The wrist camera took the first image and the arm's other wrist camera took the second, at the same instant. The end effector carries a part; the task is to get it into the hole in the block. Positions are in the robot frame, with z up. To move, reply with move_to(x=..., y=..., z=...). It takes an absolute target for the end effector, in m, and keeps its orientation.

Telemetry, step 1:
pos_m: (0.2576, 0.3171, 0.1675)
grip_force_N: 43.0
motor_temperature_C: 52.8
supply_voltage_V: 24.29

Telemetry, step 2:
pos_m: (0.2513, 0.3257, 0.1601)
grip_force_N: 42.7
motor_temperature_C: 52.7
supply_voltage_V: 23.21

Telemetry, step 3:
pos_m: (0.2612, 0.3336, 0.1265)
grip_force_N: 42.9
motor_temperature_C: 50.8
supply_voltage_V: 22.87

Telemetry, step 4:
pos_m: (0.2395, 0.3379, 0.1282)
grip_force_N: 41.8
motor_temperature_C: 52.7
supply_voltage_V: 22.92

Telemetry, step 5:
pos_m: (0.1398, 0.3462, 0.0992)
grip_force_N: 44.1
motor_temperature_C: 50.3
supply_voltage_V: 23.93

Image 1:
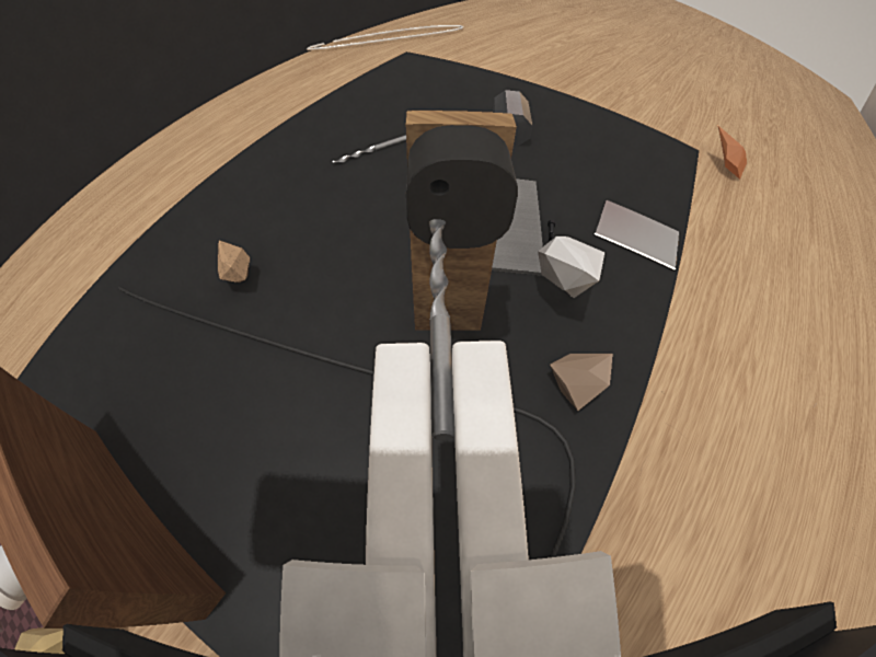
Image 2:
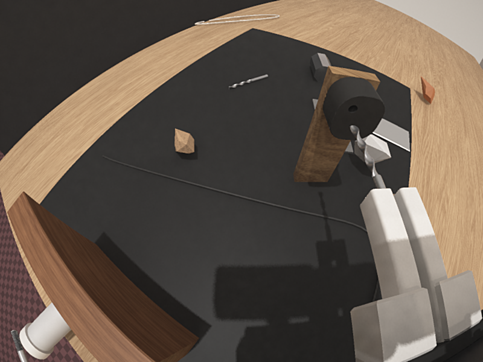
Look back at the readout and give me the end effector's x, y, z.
(0.1398, 0.3462, 0.0992)
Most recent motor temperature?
50.3 C
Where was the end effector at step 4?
(0.2395, 0.3379, 0.1282)
